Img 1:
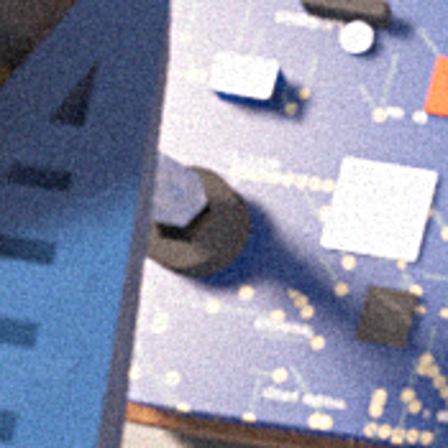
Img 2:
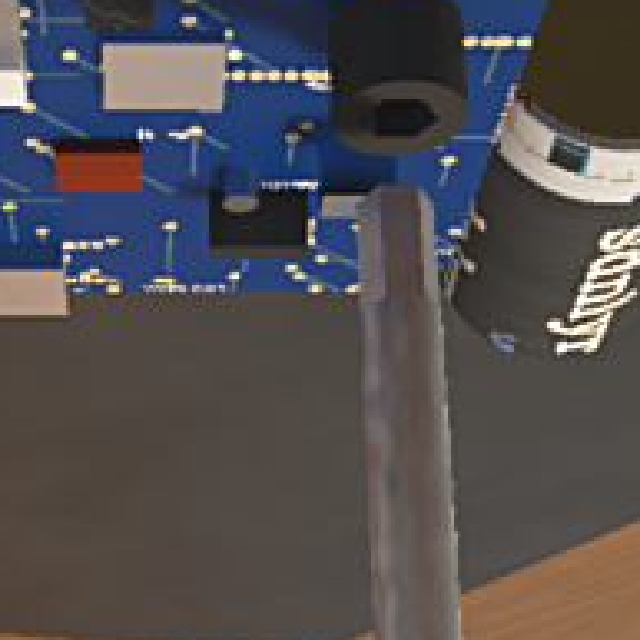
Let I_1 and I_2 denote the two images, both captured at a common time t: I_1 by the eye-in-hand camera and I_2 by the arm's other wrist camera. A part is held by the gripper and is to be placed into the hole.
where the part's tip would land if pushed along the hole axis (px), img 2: [390, 124]

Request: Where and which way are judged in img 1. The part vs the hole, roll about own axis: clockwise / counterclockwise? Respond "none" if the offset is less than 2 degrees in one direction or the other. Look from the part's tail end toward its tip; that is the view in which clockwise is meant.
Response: none
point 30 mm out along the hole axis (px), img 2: [415, 480]
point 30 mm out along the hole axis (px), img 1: [110, 157]
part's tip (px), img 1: [177, 197]
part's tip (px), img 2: [394, 200]
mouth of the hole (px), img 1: [183, 215]

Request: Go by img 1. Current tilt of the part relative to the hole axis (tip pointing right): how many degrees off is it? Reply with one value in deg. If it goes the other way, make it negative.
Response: 1

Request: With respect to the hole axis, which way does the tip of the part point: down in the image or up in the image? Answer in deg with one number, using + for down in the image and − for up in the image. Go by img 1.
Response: -3
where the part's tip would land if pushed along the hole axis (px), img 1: [190, 208]
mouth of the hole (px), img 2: [399, 119]

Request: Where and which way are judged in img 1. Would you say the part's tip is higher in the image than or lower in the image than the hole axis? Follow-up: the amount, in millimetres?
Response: higher, 0.7 mm

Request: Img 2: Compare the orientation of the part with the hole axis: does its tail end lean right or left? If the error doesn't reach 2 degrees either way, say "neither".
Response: neither

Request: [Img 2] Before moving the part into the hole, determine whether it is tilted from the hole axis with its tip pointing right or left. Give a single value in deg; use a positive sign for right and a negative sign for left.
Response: -1
